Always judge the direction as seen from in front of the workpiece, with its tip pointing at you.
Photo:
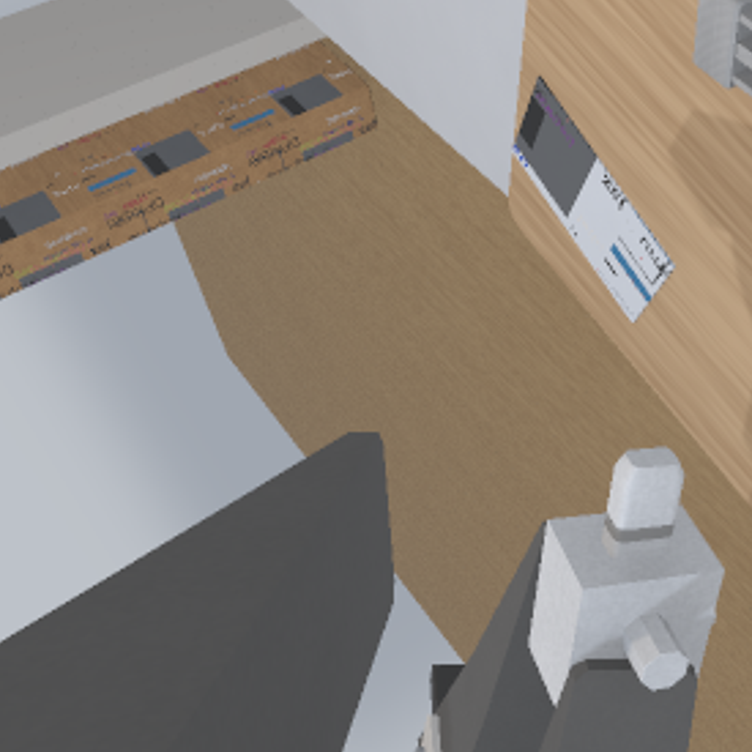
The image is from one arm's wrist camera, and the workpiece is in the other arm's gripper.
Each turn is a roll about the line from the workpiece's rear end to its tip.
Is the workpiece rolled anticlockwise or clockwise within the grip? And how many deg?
Anticlockwise, 9°

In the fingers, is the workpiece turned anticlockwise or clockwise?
Anticlockwise
